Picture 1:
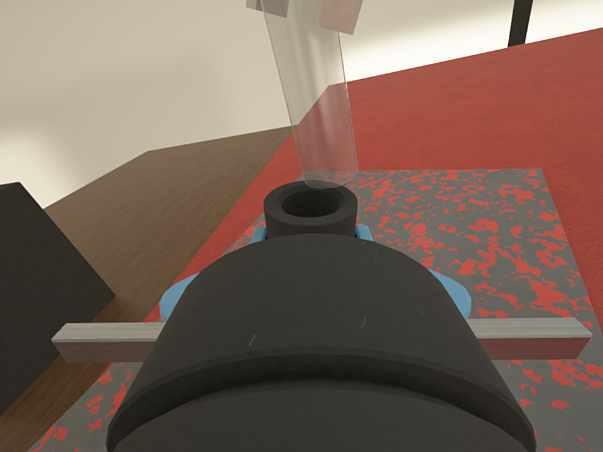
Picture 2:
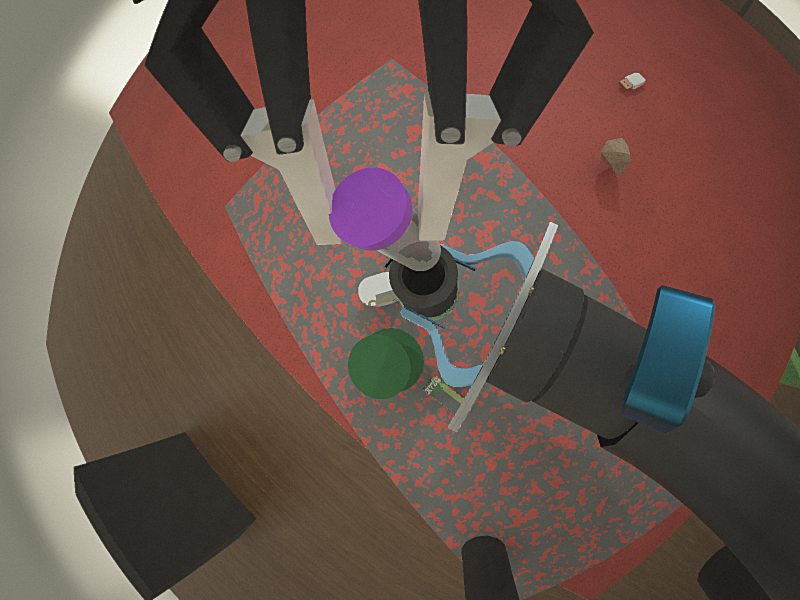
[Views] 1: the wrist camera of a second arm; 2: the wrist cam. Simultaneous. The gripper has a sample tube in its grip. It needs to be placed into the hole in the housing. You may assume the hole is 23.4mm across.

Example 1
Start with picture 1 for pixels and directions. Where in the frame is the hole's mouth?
(310, 199)

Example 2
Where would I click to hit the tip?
(331, 178)

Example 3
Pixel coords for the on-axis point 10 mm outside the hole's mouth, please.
(309, 175)

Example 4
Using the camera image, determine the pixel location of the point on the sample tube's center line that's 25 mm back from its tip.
(319, 113)

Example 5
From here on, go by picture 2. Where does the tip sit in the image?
(421, 251)

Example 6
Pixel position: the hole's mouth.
(423, 273)

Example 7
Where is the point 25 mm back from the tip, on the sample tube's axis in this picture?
(408, 241)

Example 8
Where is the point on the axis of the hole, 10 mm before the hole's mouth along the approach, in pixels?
(421, 267)

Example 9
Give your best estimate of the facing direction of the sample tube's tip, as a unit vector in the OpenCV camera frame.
[0.28, 0.04, 0.96]

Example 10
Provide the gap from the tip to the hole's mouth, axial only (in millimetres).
6.4

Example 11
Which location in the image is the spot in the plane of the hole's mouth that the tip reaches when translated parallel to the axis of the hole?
(422, 255)

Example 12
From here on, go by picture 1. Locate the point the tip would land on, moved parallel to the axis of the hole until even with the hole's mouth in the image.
(331, 192)

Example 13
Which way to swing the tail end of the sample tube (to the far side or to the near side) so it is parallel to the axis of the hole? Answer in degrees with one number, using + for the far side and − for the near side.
-1.3

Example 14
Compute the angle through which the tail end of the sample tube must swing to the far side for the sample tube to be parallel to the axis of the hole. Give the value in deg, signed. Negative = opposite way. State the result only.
-1.3

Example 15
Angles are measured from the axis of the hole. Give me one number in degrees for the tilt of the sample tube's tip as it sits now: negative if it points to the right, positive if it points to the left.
-11.6°

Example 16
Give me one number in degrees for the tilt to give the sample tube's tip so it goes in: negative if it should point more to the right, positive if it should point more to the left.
+11.6°

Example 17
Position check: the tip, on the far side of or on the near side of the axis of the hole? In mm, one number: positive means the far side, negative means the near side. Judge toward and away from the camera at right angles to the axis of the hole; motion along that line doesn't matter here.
+5.5

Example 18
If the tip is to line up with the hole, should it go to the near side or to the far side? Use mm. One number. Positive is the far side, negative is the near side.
-5.5
